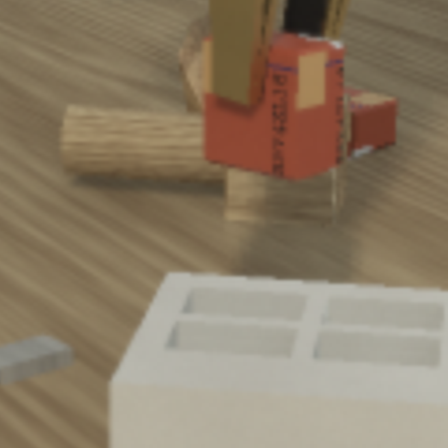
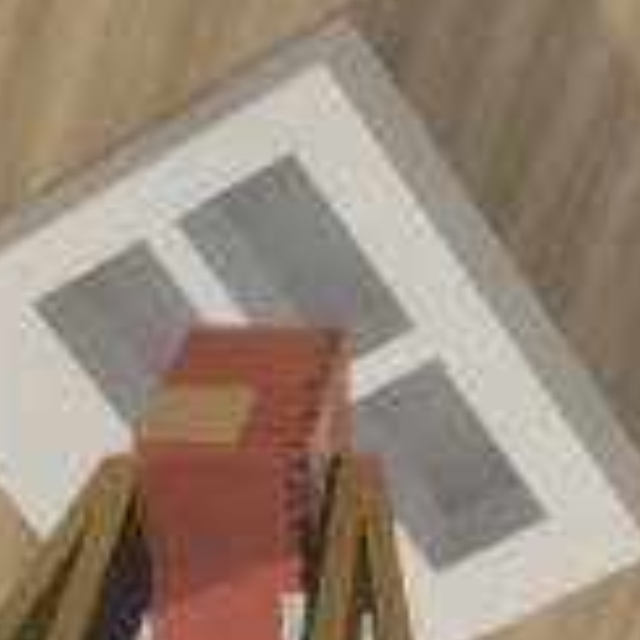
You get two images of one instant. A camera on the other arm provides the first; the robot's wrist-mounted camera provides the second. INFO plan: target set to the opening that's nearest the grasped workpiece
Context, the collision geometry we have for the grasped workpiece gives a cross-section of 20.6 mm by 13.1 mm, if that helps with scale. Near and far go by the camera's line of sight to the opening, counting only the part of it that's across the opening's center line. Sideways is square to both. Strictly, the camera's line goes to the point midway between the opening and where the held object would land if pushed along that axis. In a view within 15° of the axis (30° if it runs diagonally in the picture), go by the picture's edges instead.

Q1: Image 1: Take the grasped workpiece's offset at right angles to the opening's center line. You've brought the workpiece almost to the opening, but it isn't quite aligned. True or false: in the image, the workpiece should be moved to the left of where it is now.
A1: True
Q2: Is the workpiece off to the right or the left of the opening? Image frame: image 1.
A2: It's off to the right.
